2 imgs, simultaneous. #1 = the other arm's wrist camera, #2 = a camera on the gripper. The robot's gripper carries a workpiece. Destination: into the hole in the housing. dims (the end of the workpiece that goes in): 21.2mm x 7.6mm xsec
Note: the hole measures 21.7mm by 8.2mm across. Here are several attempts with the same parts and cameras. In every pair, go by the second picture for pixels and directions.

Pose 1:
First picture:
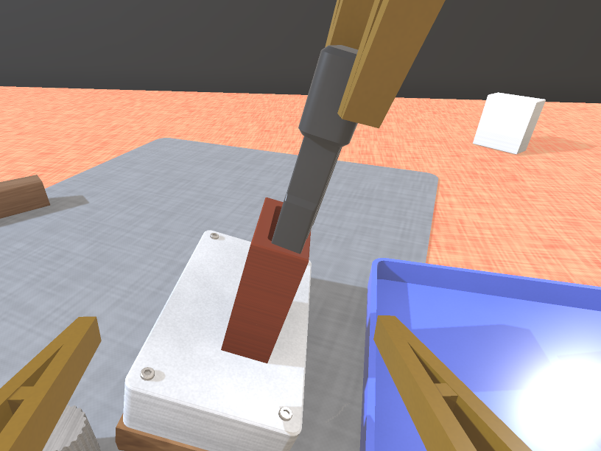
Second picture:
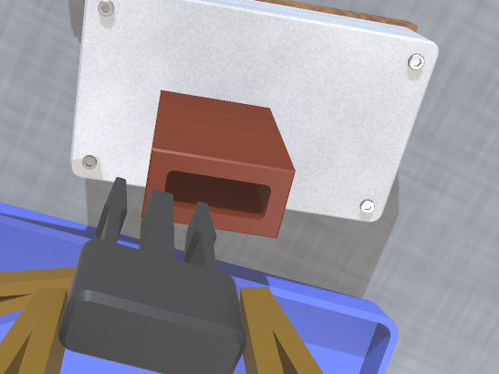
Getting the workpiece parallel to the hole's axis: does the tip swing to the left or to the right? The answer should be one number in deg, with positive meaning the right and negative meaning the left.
2
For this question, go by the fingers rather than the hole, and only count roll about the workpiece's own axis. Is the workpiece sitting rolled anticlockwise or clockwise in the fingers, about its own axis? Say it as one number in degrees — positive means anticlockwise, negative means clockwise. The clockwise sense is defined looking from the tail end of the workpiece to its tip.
-18
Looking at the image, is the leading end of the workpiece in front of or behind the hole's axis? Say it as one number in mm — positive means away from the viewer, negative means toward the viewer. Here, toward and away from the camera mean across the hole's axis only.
0.0
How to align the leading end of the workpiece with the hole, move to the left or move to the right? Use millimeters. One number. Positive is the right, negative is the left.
12.1
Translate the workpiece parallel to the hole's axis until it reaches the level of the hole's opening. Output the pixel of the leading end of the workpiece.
(158, 195)

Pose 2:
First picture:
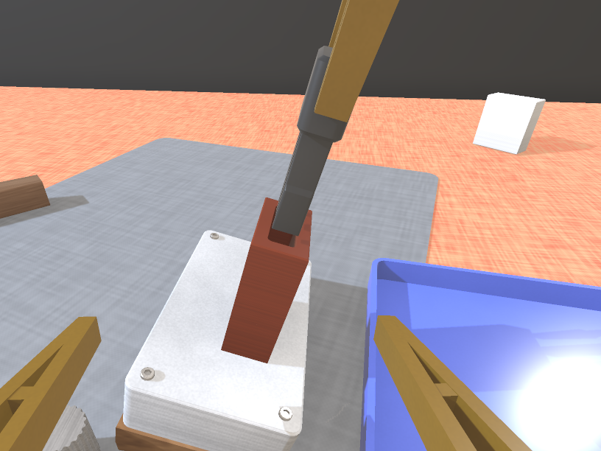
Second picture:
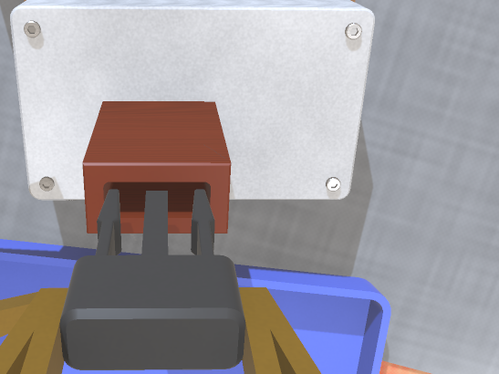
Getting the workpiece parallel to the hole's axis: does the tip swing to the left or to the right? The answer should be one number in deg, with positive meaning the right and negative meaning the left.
0
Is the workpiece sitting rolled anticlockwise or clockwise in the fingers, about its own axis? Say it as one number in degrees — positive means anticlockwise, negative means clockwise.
0
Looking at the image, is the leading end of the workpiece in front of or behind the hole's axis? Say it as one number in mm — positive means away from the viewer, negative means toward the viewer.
0.0
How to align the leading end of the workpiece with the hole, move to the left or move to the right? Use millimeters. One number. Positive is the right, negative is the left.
0.0
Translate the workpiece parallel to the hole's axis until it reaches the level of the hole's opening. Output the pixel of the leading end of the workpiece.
(157, 200)

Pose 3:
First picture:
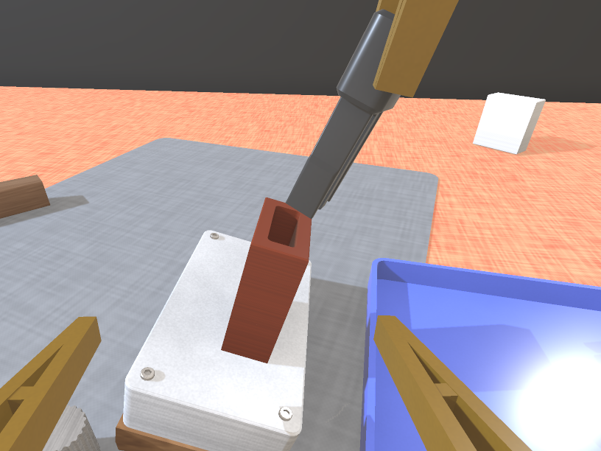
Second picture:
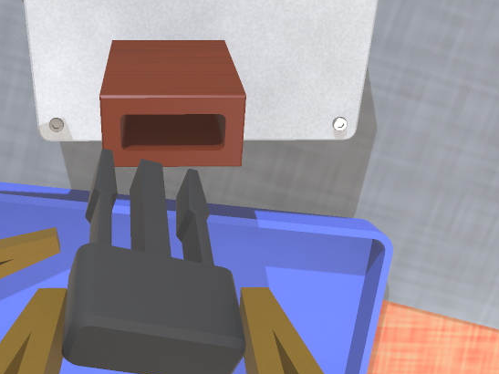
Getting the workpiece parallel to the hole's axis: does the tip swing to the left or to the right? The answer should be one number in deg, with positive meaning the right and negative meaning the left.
2
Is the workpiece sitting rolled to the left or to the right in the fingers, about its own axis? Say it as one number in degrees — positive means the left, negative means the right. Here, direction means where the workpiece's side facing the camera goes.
-18
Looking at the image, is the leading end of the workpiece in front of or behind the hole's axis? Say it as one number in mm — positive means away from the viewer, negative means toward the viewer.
3.7
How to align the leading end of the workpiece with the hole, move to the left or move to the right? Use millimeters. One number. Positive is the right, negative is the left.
5.6
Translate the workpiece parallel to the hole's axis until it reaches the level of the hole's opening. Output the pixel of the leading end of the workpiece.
(146, 149)

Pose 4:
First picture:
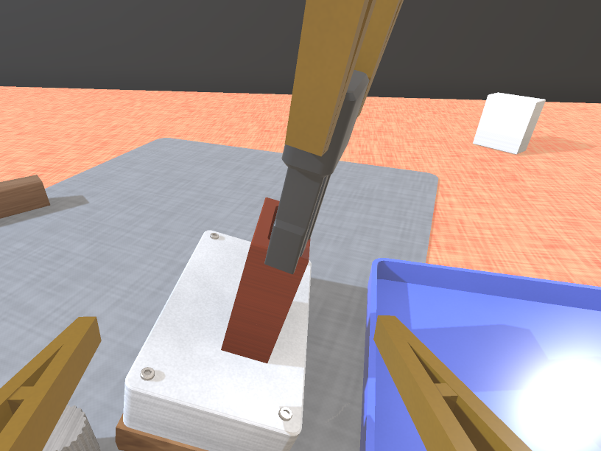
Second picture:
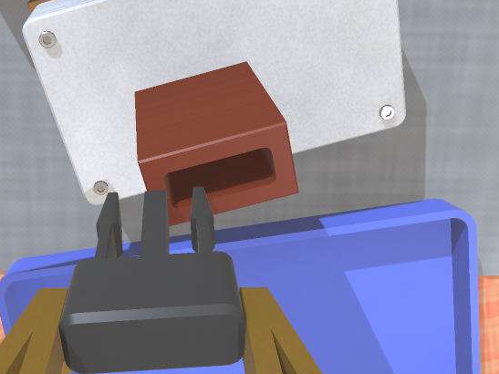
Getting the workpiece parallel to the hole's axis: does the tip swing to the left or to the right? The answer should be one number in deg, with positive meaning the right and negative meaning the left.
-3
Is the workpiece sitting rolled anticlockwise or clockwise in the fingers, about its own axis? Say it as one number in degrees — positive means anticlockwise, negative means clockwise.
4
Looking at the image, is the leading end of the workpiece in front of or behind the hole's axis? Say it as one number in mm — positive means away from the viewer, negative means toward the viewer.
3.0
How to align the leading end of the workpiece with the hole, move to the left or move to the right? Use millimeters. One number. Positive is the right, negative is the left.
13.5
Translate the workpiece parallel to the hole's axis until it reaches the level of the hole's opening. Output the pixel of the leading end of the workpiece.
(156, 204)
